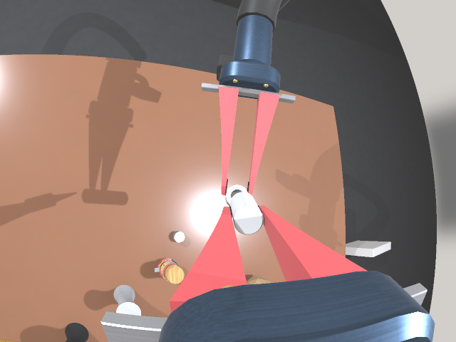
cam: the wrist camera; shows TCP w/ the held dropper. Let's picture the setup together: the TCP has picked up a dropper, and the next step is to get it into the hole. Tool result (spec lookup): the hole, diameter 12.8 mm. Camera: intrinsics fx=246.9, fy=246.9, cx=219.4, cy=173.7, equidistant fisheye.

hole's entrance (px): [237, 195]
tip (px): [238, 191]
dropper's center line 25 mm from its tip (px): [240, 198]
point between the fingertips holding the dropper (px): [243, 208]
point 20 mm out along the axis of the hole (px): [238, 194]
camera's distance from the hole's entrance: 24.1 cm
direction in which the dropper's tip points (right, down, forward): [-0.02, -0.18, 0.98]
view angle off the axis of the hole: 5 degrees
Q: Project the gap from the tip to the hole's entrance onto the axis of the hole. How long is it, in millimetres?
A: Can't tell exactly from nearly end-on: about 0 to 21 mm. A look from the side would settle it.
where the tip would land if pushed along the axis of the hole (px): [237, 192]
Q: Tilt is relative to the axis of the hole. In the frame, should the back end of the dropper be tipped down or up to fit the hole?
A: up
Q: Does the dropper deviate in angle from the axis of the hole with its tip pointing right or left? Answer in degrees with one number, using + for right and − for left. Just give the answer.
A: -1
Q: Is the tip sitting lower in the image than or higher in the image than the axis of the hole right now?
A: higher
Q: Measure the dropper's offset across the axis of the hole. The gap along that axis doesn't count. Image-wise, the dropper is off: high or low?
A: High
